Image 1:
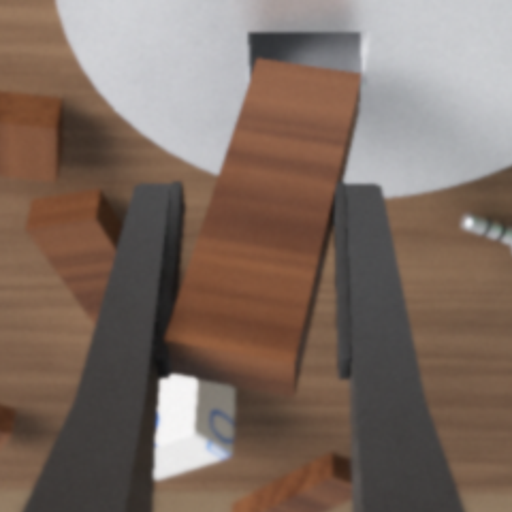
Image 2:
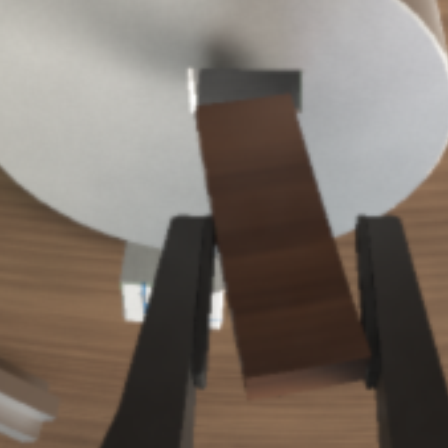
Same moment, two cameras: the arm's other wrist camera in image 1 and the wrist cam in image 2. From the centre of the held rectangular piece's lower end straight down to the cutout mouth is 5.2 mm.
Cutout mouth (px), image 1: [306, 59]
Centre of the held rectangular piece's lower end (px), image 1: [308, 85]
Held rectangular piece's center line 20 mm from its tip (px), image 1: [278, 194]
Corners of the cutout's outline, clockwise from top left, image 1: [247, 34], [366, 34], [363, 83], [249, 83]
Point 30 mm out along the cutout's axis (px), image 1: [308, 227]
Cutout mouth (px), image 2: [246, 91]
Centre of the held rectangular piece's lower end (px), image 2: [243, 115]
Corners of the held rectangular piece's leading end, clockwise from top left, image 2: [194, 105], [290, 93], [290, 124], [197, 136]
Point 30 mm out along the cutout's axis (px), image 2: [238, 248]
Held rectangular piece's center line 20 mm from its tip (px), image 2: [267, 218]
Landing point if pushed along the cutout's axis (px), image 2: [244, 91]
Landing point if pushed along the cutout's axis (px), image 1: [308, 59]
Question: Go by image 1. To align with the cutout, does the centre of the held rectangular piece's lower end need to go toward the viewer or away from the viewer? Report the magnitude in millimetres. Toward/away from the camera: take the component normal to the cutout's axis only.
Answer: 0 mm
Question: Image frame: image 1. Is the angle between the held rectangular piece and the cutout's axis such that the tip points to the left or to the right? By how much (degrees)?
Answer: 11° right
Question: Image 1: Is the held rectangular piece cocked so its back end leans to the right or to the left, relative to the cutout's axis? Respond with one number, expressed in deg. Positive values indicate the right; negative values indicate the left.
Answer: -11
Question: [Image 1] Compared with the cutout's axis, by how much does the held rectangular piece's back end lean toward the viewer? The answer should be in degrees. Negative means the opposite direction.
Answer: 0
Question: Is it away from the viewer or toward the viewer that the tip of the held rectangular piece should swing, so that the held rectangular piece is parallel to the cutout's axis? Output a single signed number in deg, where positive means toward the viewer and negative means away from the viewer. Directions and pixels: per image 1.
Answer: 0
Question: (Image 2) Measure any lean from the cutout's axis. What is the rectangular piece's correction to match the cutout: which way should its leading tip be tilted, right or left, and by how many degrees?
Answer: Right, 11 degrees
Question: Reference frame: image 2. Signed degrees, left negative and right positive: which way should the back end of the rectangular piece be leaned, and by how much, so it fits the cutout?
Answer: -11°
